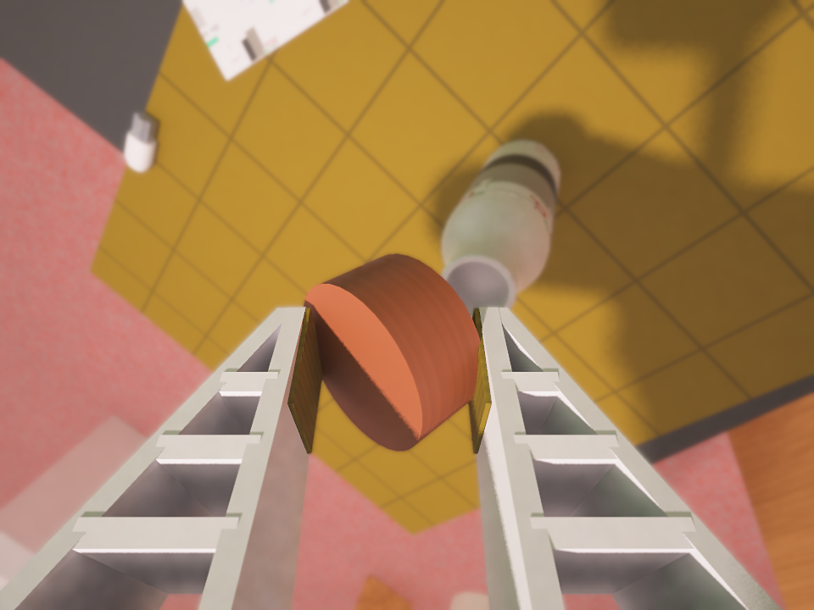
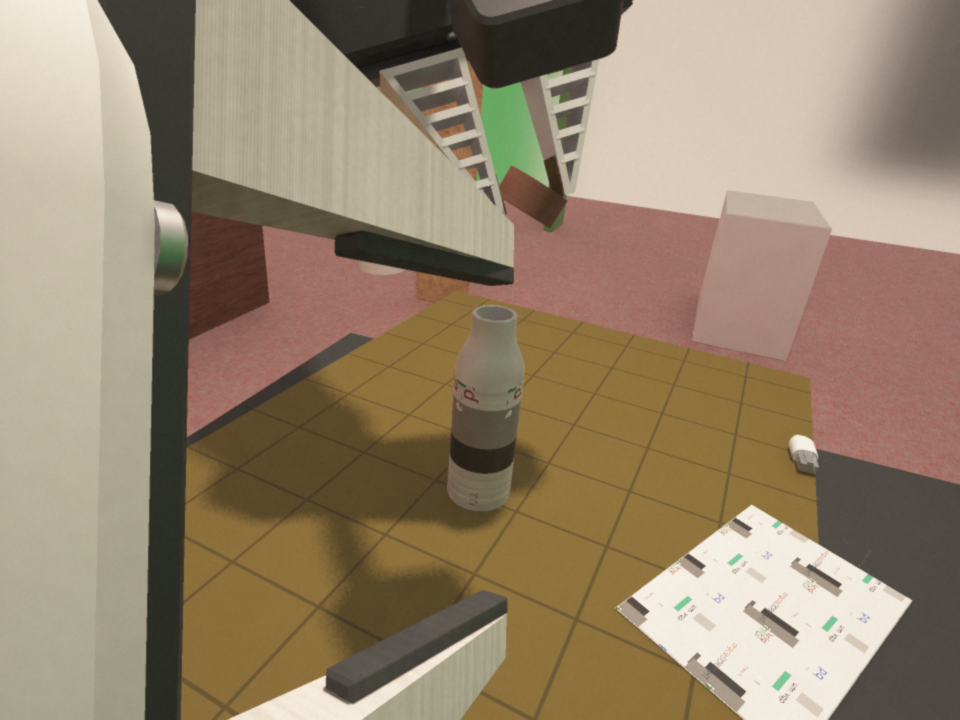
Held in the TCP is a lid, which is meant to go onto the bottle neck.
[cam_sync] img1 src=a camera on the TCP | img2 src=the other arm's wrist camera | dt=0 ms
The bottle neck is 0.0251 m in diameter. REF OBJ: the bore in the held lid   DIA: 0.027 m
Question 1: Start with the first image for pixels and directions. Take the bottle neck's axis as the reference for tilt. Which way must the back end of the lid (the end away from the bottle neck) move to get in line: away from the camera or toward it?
Toward it
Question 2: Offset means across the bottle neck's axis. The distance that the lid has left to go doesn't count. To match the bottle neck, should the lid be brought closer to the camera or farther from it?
Farther
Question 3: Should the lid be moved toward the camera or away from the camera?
away from the camera
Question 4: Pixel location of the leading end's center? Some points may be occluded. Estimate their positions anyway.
(418, 332)
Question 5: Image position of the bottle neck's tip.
(476, 290)
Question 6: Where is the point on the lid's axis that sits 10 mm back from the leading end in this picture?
(376, 357)
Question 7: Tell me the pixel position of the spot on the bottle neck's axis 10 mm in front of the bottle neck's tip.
(470, 306)
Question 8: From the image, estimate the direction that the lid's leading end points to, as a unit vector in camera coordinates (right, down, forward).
[0.72, -0.40, 0.57]
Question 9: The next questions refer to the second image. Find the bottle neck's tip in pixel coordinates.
(494, 313)
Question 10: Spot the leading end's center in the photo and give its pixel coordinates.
(522, 211)
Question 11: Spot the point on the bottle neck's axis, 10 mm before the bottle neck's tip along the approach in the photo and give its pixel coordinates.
(496, 296)
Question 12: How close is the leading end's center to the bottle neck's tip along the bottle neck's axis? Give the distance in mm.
62 mm
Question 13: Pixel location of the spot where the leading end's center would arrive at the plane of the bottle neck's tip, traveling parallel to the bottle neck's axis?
(509, 332)
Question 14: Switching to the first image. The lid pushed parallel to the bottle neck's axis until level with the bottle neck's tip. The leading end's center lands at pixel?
(480, 213)
